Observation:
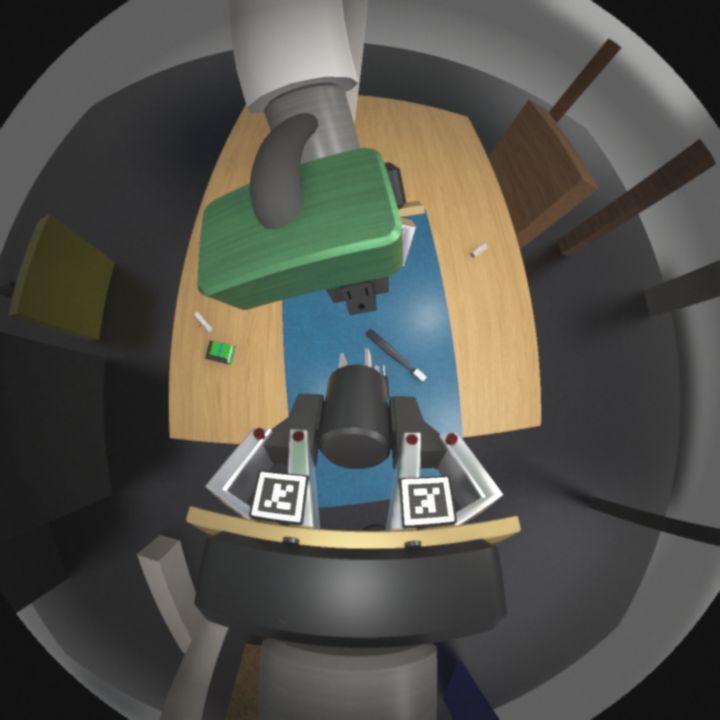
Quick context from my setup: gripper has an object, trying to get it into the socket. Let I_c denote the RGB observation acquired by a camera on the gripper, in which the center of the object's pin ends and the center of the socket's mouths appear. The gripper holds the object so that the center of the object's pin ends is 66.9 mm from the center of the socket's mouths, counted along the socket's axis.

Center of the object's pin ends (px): [358, 362]
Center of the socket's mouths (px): [359, 299]
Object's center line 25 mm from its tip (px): [356, 399]
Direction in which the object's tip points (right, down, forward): [0.03, -0.64, 0.77]
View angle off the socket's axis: 29°
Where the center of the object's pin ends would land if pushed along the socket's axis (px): [360, 299]
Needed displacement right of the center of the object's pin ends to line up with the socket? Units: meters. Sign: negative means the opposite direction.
-0.0003
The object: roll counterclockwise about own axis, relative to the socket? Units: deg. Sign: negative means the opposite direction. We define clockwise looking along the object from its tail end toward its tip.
2
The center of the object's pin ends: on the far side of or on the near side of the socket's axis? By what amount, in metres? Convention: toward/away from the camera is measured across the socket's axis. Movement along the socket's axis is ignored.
0.0003 m to the near side
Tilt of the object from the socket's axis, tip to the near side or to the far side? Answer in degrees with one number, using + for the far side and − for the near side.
2
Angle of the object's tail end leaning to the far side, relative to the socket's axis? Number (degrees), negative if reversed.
-2
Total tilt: 2°
